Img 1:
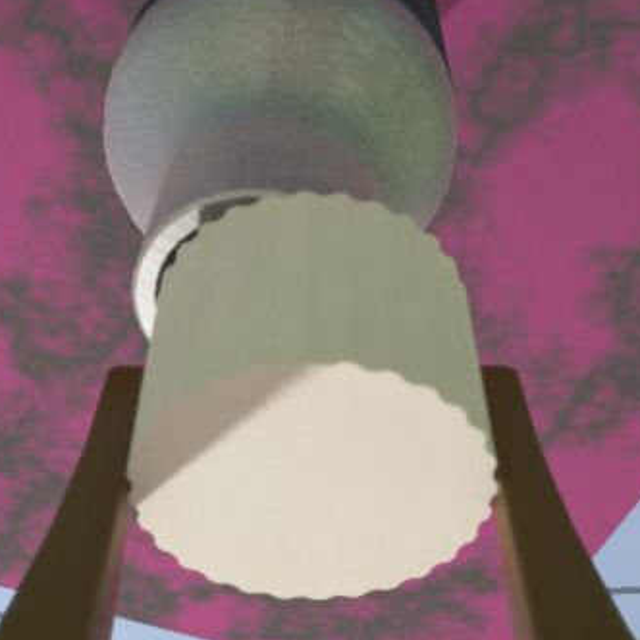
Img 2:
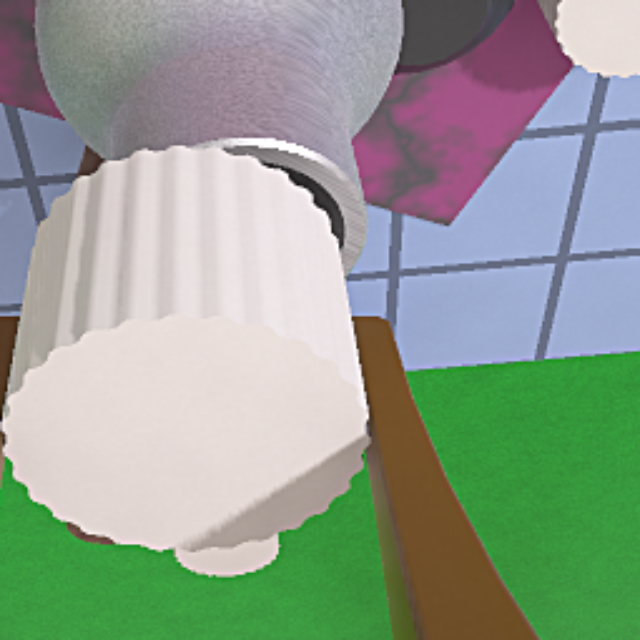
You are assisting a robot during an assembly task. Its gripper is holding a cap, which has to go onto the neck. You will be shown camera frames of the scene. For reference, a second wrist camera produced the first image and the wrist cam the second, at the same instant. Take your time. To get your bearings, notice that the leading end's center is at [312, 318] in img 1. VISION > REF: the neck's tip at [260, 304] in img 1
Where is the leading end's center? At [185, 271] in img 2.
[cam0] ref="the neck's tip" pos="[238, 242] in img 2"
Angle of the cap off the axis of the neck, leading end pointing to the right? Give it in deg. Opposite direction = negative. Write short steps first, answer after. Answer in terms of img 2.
Leading end at [185, 271]
20 mm back along its center line: [185, 396]
If it were straight, that would be at [191, 406]
The difference has a component of 4.5 px to the left
At about 9.28 px/mm, that's 4.5 / 9.28 = 0.5 mm
Its tail end leans asin(0.5 / 20) = 1° that way, so its leading end points to the right
Final answer: 1
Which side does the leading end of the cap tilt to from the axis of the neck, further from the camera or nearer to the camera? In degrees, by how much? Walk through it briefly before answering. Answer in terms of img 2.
If it were straight, the cap would be seen about 47° from end-on
It's seen about 42° from end-on
Its tail end leans 47 - 42 = 5° nearer to the camera, so its leading end points further from the camera
Final answer: Further, 5 degrees
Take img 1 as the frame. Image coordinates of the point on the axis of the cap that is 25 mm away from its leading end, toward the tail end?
[312, 480]
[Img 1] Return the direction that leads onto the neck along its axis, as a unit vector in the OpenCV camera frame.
[0.03, -0.57, 0.82]
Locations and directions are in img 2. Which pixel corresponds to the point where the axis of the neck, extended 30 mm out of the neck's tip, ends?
[257, 447]
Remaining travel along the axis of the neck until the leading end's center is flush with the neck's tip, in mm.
4.0 mm
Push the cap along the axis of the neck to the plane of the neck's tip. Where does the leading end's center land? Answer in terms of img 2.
[184, 248]
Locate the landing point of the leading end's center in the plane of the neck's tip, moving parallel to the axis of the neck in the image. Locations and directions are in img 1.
[313, 299]
